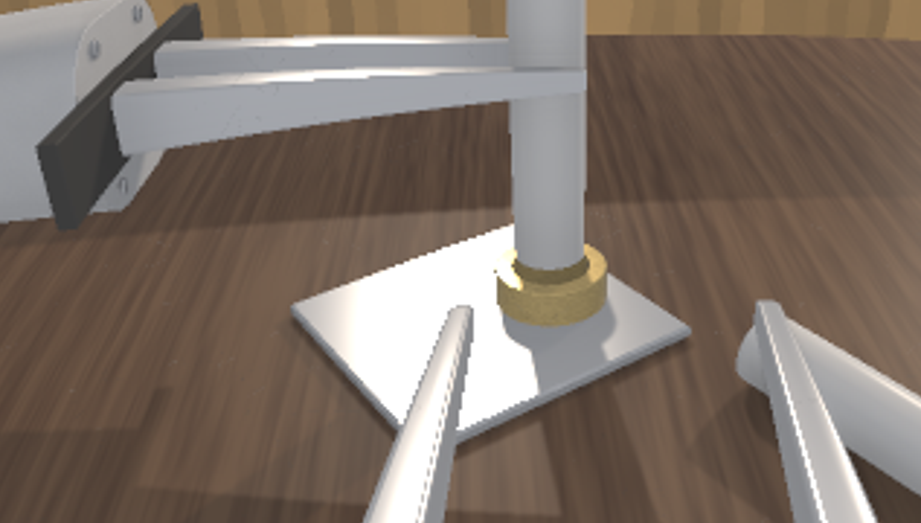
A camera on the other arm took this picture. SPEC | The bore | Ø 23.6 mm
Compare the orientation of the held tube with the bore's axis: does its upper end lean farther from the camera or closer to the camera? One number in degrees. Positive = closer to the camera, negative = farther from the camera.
0
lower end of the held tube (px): (549, 252)
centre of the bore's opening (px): (550, 264)
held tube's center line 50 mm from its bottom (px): (547, 93)
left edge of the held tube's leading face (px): (515, 252)
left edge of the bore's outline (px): (511, 265)
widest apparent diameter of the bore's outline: 78 px
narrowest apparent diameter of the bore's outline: 39 px
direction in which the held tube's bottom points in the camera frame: [-0.02, 0.81, 0.59]
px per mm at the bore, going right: 3.3
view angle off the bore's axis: 60 degrees
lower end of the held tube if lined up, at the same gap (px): (550, 252)
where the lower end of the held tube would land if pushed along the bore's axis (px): (550, 263)
